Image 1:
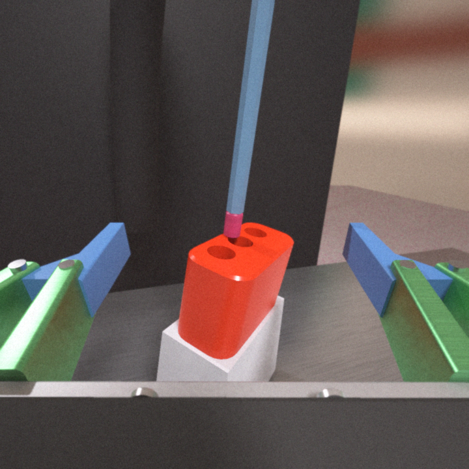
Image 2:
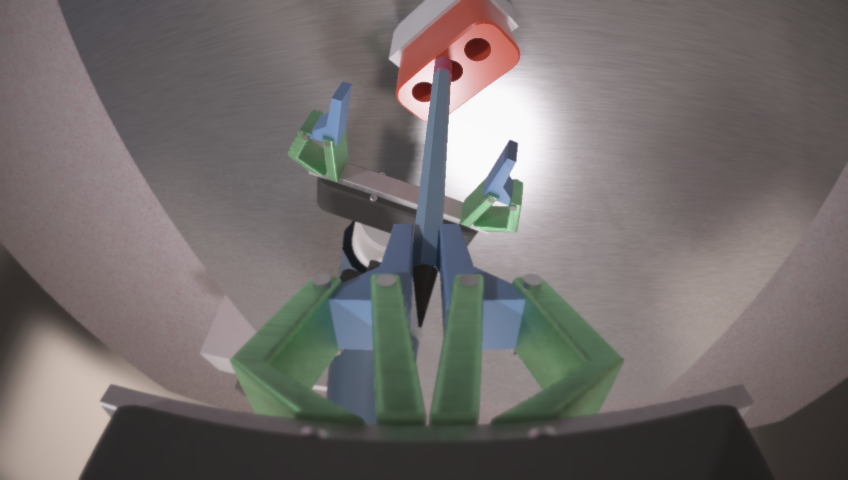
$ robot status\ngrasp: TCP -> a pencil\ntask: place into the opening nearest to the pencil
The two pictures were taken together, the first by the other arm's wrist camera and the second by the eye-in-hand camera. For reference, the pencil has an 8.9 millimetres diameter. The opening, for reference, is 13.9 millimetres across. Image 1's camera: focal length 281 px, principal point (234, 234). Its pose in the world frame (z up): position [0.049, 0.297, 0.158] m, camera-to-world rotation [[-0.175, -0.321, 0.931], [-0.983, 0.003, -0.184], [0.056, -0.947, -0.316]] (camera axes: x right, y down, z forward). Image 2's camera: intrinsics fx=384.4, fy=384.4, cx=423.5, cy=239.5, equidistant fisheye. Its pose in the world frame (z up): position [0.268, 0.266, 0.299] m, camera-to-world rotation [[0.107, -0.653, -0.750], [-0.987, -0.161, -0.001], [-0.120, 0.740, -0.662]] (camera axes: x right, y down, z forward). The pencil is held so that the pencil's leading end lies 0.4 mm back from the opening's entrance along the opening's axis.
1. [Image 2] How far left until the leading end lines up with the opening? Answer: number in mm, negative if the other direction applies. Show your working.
Leading end at (443, 63), opening at (450, 71)
Gap along the axis ≈ 0.4 mm
Pushed straight in, it lands at (443, 62)
Its miss has a component of 6.0 px left
Scale that way ≈ 1.93 px/mm
Offset = 6.0 / 1.93 = 3.1 mm
=> -3.1

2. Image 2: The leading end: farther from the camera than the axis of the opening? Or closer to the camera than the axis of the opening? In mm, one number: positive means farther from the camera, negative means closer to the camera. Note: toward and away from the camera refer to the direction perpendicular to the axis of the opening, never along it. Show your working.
Image 2: leading end at (443, 63), opening at (450, 71)
Image 1: leading end at (231, 235), opening at (240, 241)
Let g be the gap along the axis, d the offset away from image 2's camera, and s the offset to the right in image 2
s ≈ -3.1 mm
In image 2 it looks -4.6 mm out along the axis: 0.49 g + 0.87 d + 0.01 s = -4.6
In image 1 it looks 1.7 mm out along the axis: 0.92 g - 0.35 d + 0.18 s = 1.7
Solving: g = 0.4 mm, d = -5.5 mm
=> -5.5

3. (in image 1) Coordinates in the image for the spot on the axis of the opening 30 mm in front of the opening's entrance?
(252, 186)

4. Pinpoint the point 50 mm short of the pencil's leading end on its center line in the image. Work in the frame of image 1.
(244, 139)

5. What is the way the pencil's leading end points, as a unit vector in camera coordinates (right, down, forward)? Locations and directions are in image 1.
[-0.13, 0.91, 0.40]

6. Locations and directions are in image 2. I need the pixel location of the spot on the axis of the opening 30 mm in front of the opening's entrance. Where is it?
(452, 102)

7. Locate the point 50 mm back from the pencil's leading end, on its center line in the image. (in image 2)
(438, 118)

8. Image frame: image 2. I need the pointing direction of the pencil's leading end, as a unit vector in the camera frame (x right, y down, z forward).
[0.08, -0.81, 0.58]

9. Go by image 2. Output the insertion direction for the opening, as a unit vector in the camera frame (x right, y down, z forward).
[0.01, -0.81, 0.58]

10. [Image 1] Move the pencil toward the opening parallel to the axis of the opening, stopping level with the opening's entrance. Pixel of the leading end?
(231, 236)
